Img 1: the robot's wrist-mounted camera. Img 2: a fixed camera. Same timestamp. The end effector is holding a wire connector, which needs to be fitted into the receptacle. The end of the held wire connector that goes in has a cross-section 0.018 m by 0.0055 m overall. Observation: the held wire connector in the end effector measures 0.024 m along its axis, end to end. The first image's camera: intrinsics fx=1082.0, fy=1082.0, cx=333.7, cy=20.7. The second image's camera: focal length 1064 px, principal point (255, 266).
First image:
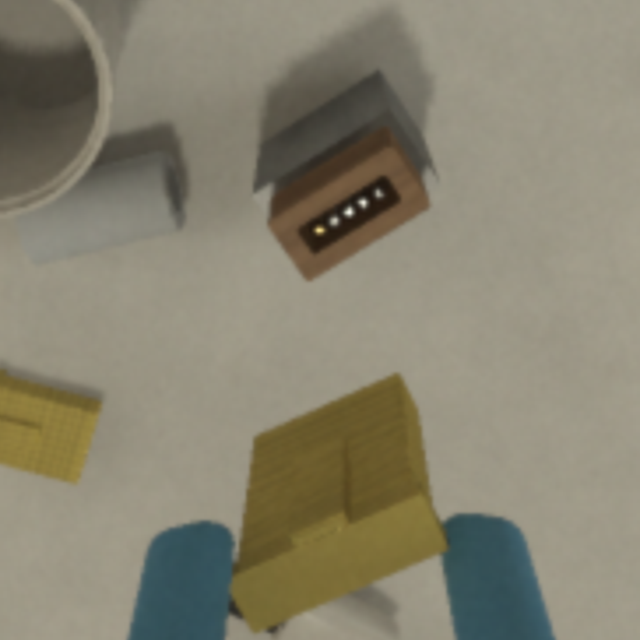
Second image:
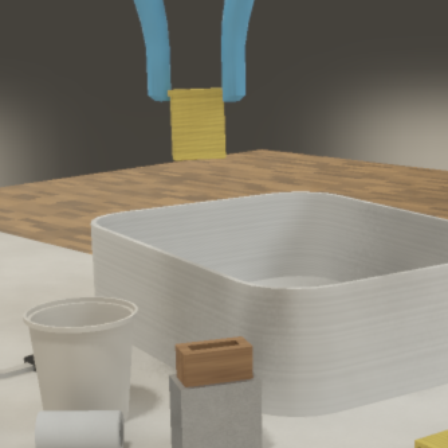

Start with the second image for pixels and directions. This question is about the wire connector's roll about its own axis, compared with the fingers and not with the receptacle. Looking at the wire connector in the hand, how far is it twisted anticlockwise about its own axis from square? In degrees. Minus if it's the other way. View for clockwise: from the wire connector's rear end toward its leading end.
25

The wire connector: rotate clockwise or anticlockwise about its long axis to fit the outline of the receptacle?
anticlockwise

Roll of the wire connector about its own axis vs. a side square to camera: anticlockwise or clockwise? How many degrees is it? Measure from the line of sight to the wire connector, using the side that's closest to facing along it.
anticlockwise, 8°

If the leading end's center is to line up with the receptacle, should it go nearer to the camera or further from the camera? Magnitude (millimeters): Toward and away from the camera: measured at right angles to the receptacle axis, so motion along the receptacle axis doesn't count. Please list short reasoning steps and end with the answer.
The second image: leading end at (199, 159), receptacle at (213, 345)
The first image: leading end at (336, 423), receptacle at (349, 215)
Let g be the gap along the axis, d the offset away from the second image's camera, and s the offset to the right in the second image
s ≈ -3.2 mm
In the second image it looks 64.6 mm out along the axis: 0.95 g + 0.3 d = 64.6
In the first image it looks 22.5 mm out along the axis: 0.37 g - 0.91 d - 0.19 s = 22.5
Solving: g = 67.0 mm, d = 3.2 mm
Final answer: nearer, 3.2 mm

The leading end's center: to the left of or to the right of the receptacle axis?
left

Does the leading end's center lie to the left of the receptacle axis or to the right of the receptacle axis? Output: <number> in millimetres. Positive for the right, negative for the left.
-3.2

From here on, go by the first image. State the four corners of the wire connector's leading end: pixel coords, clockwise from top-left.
(252, 435), (399, 370), (420, 412), (274, 476)

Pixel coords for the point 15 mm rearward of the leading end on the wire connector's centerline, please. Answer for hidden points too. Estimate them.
(336, 504)

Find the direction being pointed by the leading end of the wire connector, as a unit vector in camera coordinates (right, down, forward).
[0.00, -0.16, 0.99]

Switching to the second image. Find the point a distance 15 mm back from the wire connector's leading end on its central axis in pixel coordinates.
(197, 115)

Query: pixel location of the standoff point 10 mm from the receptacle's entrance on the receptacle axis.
(213, 318)

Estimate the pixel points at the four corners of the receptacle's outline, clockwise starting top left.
(186, 345), (235, 340), (240, 344), (191, 350)

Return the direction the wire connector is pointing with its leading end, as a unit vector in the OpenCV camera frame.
[0.03, 0.98, 0.19]

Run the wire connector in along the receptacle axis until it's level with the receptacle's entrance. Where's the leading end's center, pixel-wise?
(204, 343)

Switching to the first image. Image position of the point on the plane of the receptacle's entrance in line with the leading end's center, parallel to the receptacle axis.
(325, 204)
